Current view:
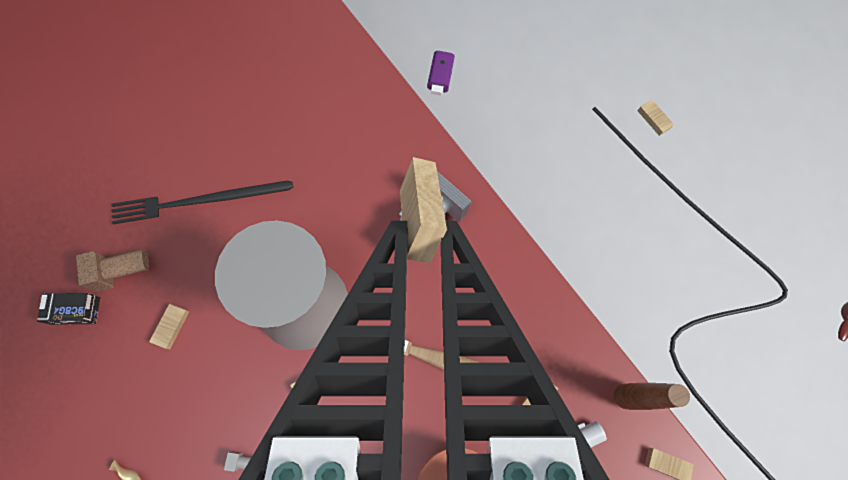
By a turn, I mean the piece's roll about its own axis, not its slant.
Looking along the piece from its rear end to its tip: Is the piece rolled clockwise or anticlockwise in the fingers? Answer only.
Clockwise
